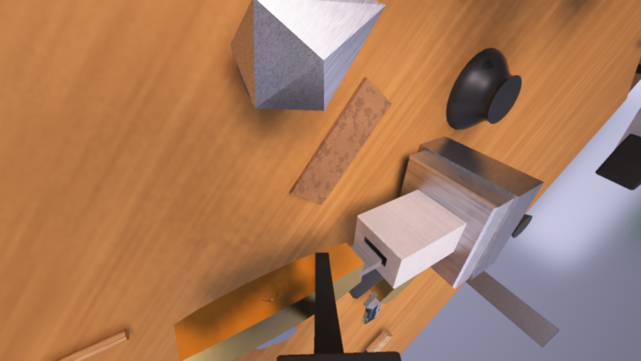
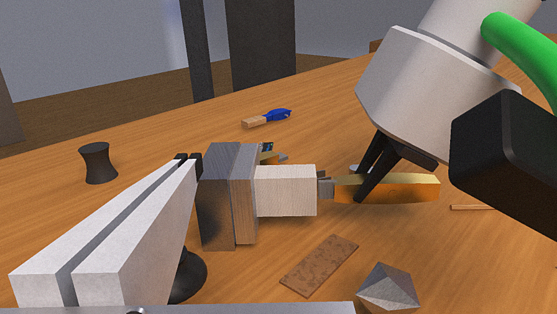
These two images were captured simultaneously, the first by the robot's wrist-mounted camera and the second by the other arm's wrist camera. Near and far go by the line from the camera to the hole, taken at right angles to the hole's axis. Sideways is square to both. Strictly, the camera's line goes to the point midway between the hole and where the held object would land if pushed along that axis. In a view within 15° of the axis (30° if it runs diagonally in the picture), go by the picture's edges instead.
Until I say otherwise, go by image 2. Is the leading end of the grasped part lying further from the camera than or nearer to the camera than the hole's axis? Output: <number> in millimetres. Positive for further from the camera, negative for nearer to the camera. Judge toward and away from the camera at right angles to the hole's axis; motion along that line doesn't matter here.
0.0
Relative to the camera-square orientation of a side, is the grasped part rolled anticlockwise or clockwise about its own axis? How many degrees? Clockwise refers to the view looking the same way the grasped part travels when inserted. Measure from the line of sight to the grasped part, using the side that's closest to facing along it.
30.0 degrees anticlockwise
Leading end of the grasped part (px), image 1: [372, 252]
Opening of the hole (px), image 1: [374, 251]
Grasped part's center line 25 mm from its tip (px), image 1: [324, 277]
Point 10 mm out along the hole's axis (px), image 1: [356, 260]
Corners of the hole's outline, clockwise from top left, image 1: [365, 238], [385, 258], [384, 264], [364, 244]
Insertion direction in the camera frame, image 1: [0.86, -0.28, 0.43]
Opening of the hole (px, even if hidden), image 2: [316, 189]
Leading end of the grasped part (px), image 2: [318, 189]
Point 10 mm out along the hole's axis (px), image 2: [330, 189]
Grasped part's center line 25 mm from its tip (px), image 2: [355, 188]
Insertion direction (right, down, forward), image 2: [-1.00, 0.02, 0.05]
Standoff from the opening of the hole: 1.5 mm
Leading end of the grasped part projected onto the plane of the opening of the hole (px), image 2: [316, 189]
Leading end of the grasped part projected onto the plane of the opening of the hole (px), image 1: [374, 251]
